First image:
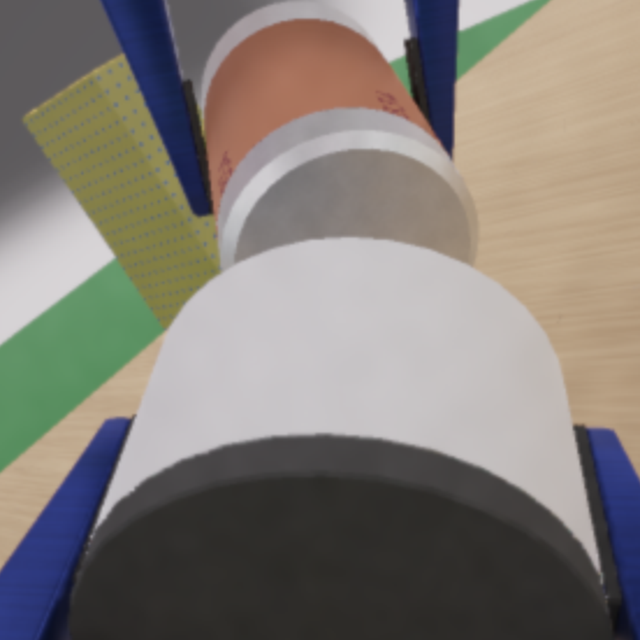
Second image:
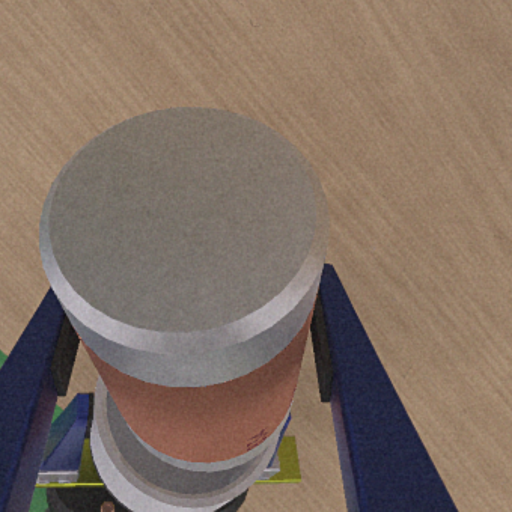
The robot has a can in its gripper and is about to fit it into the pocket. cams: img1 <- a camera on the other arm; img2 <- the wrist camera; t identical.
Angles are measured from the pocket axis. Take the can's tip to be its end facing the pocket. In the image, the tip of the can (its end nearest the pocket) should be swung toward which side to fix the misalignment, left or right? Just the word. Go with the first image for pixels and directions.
left

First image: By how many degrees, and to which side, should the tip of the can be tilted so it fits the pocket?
14° to the left

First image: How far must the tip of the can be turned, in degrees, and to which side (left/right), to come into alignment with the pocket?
14 degrees, left

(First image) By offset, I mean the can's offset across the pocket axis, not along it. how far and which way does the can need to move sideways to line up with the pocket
2.4 mm right

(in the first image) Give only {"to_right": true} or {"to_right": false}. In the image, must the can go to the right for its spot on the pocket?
{"to_right": true}

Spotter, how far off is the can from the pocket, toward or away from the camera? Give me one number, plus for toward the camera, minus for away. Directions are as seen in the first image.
+3.0 mm

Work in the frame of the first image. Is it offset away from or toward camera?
Toward

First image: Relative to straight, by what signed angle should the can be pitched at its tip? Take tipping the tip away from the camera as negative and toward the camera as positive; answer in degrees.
-3°

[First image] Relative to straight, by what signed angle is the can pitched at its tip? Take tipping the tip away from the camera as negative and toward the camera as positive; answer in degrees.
+3°

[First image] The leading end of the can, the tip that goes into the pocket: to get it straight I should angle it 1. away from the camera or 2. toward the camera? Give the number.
1
